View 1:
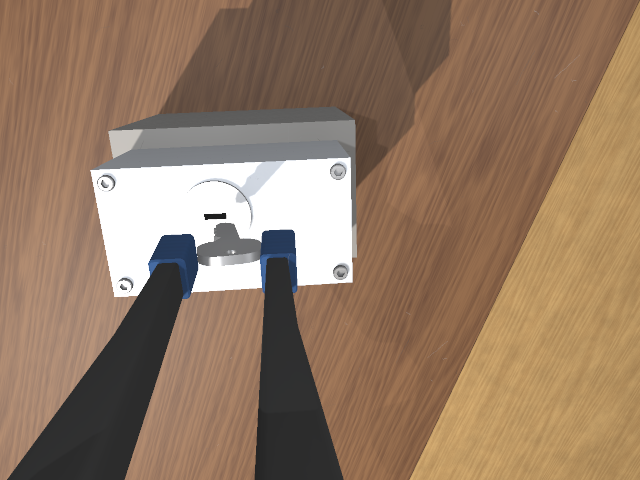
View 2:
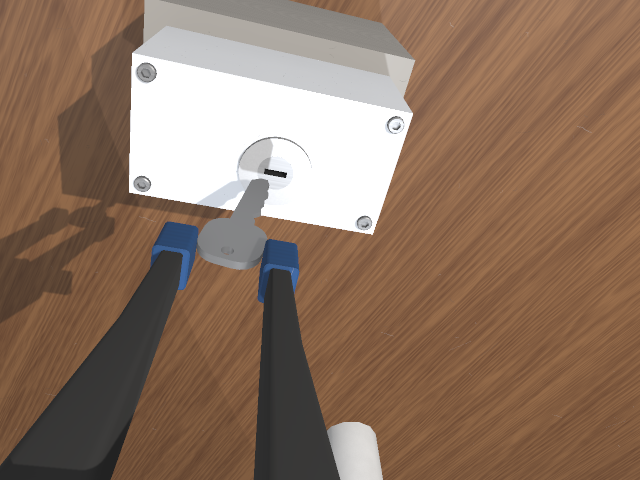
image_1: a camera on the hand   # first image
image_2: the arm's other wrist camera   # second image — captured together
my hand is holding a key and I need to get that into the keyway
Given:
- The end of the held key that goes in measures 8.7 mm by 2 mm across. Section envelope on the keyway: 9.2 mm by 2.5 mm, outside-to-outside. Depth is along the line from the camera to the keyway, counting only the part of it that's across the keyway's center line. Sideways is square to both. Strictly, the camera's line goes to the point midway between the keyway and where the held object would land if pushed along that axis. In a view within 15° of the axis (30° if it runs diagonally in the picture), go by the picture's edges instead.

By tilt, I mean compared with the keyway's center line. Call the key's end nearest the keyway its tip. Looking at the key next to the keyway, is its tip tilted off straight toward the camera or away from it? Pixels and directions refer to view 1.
Its tip is tilted off away from the camera.
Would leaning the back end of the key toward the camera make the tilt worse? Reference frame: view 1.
Yes
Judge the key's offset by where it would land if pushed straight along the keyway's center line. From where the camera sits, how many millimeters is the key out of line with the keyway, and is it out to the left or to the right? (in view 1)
4.1 mm, to the right
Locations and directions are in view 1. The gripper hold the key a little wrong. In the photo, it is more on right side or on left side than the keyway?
Right side
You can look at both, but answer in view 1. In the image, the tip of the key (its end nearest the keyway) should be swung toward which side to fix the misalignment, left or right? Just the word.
right
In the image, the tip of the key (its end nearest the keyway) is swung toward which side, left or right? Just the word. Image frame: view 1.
left
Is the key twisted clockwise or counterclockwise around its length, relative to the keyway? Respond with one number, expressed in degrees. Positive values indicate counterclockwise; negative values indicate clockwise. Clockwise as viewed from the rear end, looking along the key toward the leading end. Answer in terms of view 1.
-1
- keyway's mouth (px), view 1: [215, 216]
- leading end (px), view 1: [222, 225]
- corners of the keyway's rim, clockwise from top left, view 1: [203, 214], [226, 213], [226, 218], [204, 219]
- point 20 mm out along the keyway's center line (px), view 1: [208, 231]
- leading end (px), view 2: [264, 181]
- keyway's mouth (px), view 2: [275, 173]
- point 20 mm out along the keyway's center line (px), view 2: [273, 196]
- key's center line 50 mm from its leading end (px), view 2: [224, 259]
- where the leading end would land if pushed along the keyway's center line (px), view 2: [265, 169]
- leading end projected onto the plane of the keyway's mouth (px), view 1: [225, 217]
